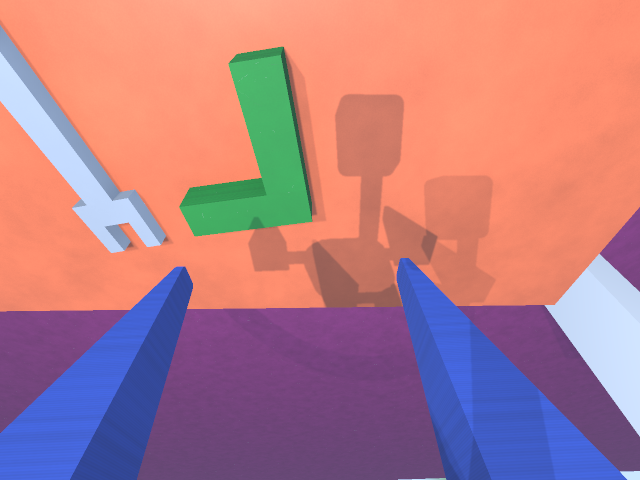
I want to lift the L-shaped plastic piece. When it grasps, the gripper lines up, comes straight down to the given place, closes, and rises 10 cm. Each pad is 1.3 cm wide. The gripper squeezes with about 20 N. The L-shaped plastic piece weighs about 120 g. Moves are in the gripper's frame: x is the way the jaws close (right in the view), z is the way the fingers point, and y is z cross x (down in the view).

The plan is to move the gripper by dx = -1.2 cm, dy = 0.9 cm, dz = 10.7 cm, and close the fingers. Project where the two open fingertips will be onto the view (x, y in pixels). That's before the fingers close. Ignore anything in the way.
(219, 172) and (344, 167)

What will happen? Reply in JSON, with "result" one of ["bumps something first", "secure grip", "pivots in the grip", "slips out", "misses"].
{"result": "secure grip"}

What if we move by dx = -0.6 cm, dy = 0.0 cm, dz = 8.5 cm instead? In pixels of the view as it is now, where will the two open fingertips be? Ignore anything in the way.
(219, 176) and (359, 171)

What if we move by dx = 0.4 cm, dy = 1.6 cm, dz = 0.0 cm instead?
(208, 299) and (400, 291)
